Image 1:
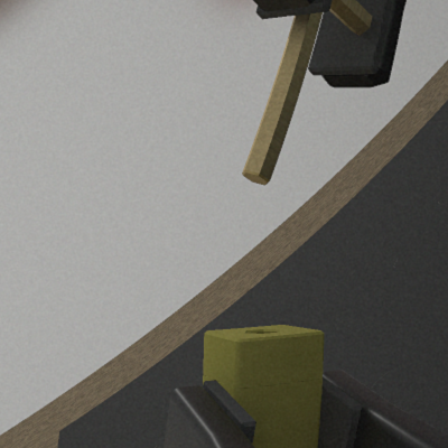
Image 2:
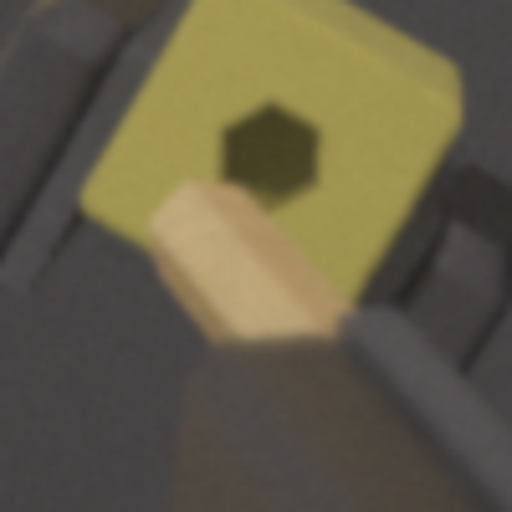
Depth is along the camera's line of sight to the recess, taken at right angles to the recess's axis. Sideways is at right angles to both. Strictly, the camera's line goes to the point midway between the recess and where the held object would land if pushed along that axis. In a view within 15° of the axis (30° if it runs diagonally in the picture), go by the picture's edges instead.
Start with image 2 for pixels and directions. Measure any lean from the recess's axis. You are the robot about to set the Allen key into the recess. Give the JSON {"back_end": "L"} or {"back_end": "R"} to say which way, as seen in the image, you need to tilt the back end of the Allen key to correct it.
{"back_end": "L"}

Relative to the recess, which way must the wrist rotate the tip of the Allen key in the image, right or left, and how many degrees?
Right, 22 degrees

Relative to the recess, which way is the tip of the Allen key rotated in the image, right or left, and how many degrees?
Left, 22 degrees

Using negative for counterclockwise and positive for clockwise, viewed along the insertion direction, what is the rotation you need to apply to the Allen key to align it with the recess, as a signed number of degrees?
+16°

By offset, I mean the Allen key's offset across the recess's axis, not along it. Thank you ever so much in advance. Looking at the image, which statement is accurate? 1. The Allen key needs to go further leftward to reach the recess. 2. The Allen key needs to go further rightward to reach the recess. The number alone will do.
2

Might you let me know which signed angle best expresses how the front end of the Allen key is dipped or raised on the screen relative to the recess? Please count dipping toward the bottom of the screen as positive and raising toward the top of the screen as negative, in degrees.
-14°
